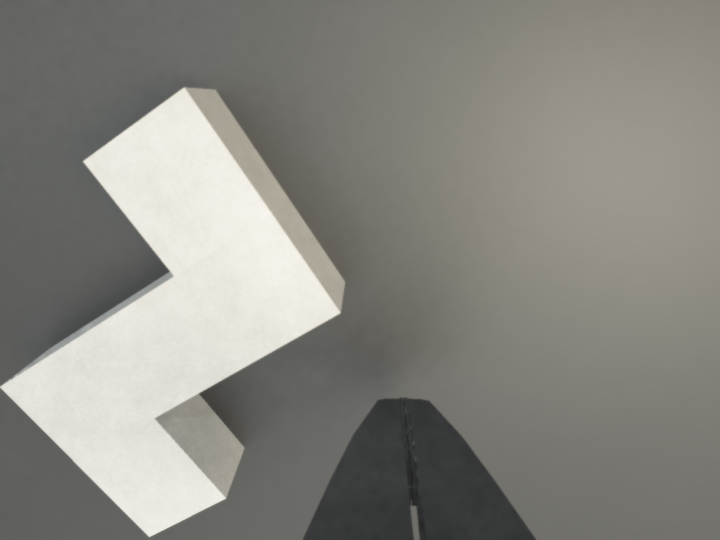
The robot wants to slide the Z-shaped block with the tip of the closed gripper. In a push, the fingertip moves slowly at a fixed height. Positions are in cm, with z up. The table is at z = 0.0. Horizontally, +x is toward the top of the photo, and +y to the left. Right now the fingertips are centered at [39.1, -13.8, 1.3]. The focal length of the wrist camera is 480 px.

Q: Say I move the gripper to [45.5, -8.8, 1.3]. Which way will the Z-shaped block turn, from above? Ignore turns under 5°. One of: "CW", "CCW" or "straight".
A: CCW

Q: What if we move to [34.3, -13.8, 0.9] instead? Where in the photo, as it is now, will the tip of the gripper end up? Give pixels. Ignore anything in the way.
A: [397, 521]

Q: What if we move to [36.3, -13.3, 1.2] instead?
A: [385, 478]

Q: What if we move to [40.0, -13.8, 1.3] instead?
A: [403, 376]
